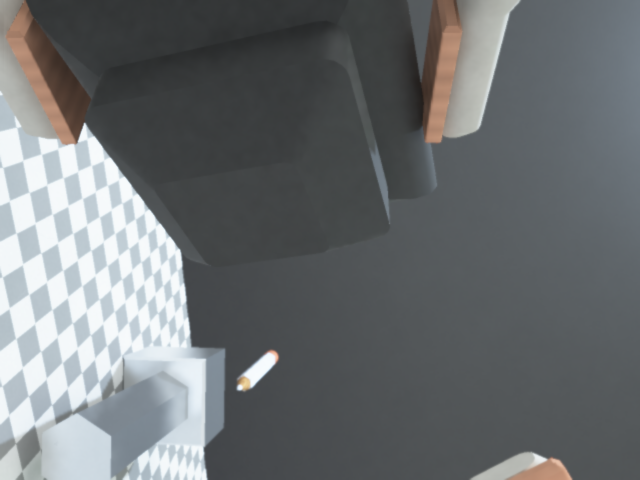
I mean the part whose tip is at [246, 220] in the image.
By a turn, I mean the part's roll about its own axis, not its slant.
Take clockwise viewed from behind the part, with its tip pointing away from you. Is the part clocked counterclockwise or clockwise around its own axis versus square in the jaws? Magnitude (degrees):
clockwise, 13°

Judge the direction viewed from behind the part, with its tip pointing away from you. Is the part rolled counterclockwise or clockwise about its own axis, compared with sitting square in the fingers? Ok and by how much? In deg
clockwise, 13°

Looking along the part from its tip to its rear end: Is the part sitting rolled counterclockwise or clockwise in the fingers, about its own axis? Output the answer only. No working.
counterclockwise

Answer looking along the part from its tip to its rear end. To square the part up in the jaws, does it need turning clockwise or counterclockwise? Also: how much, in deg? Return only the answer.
clockwise, 13°
